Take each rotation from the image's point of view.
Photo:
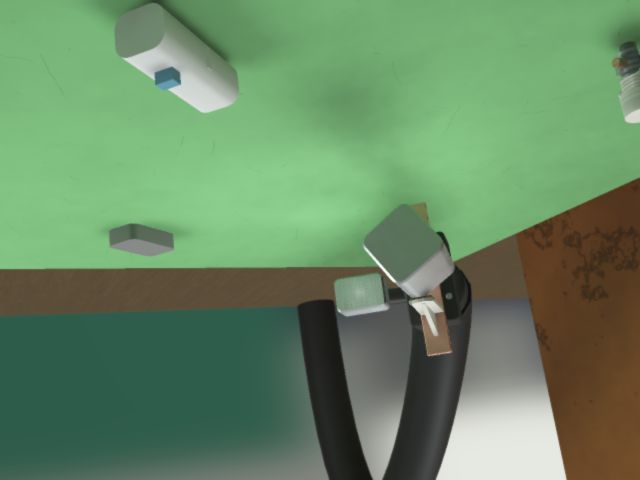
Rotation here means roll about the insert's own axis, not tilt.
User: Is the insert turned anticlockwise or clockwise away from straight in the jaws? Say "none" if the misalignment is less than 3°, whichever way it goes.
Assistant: anticlockwise
